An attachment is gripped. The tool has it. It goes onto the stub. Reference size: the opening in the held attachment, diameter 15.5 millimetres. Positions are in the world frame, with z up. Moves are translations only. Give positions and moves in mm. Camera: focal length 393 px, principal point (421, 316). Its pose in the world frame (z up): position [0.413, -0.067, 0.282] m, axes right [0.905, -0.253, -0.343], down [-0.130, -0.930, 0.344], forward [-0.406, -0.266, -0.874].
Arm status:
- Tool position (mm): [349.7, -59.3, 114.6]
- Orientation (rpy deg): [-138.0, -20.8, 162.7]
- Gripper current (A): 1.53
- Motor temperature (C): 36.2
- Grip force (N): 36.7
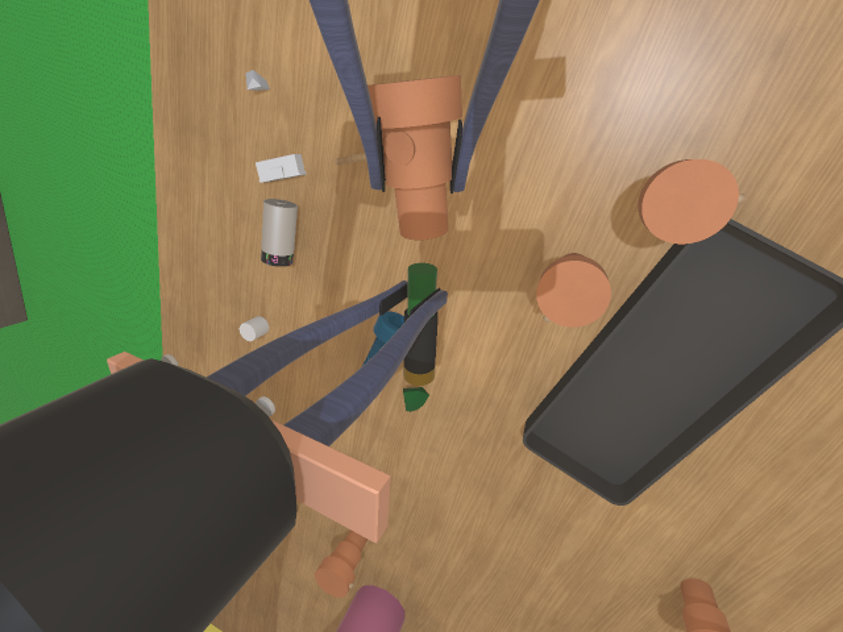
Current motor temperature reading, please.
36.2 C

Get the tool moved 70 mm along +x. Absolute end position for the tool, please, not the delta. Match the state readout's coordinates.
[419.7, -59.3, 114.6]
